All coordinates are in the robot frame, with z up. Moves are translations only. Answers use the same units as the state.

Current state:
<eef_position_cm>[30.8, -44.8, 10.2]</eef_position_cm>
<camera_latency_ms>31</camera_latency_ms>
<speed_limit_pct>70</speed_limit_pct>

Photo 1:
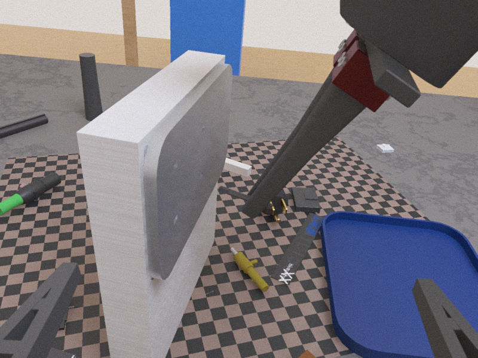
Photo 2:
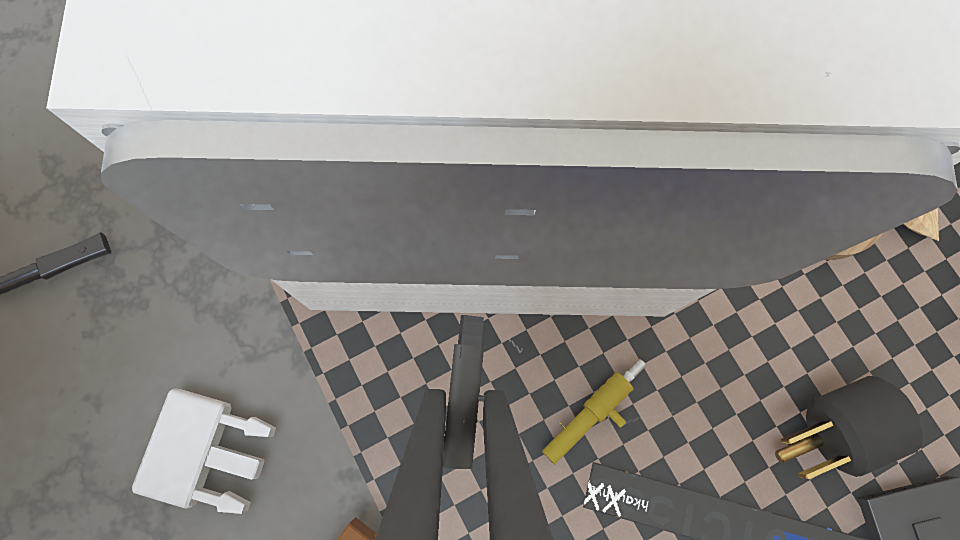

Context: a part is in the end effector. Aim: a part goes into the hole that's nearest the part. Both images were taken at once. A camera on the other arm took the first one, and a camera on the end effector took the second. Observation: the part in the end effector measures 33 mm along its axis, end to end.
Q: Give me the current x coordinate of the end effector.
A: 30.8 cm
